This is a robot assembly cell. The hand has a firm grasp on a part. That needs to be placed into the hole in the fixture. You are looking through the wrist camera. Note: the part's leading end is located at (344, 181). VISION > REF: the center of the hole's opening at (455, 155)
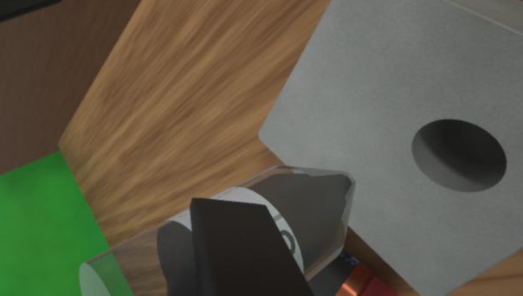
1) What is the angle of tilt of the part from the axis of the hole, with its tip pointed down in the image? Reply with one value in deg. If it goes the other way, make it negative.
-2
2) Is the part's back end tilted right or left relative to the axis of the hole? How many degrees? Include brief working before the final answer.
Tip at (344, 181)
50 mm back along its center line: (190, 281)
If it were straight, that would be at (193, 277)
The difference has a component of 4.4 px left
At about 5.38 px/mm, that's 4.4 / 5.38 = 0.8 mm
Its back end leans asin(0.8 / 50) = 1° that way, so its tip points right
Final answer: left, 1°
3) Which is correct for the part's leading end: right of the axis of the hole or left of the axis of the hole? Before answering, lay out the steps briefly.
Tip at (344, 181), hole at (455, 155)
Gap along the axis ≈ 44.0 mm
Pushed straight in, it lands at (417, 135)
Its miss has a component of 41.8 px left
Scale that way ≈ 4.04 px/mm
Offset = 41.8 / 4.04 = 10.3 mm
Final answer: left
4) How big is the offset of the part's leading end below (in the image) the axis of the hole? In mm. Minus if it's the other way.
-2.6
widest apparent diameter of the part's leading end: 25 px
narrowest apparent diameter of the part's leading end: 17 px
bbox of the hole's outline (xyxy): [411, 119, 506, 192]
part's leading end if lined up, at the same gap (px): (386, 211)
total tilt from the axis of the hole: 2°
